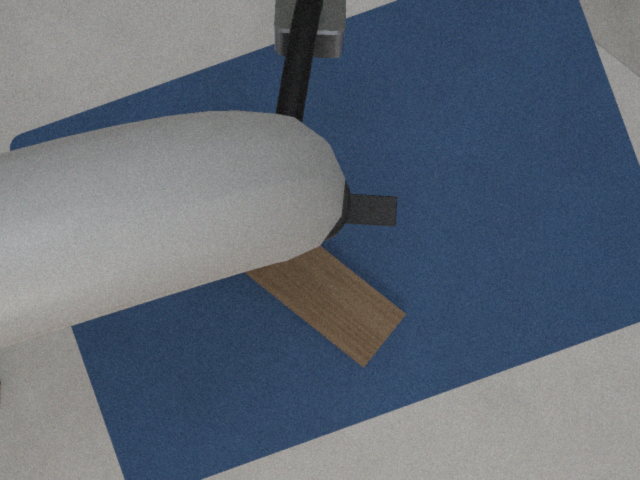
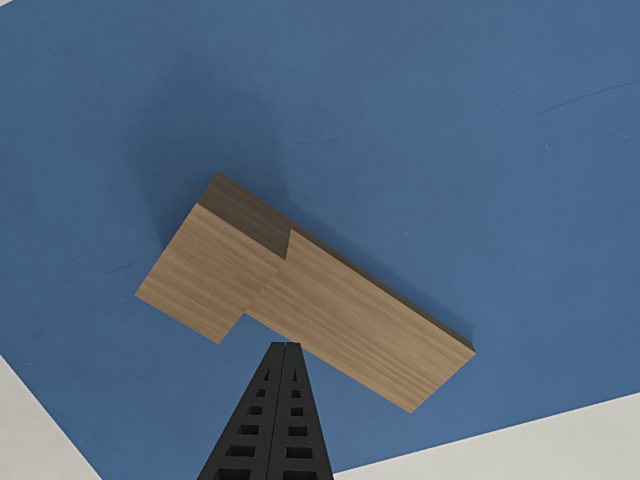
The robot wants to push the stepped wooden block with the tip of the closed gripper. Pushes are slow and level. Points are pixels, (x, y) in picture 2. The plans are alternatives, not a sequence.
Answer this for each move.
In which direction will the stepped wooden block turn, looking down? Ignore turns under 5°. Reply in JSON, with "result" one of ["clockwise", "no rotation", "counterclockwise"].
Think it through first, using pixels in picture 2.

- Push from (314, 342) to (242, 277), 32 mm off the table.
Center of mass: (276, 284)
The line of the push goes through the center of mass.
That leaves almost no lever to turn it.
Answer: {"result": "no rotation"}

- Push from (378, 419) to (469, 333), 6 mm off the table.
Center of mass: (276, 284)
Looking along the push, its line passes 99 mm right of the center of mass.
Pushing on the right turns it counterclockwise.
Answer: {"result": "counterclockwise"}
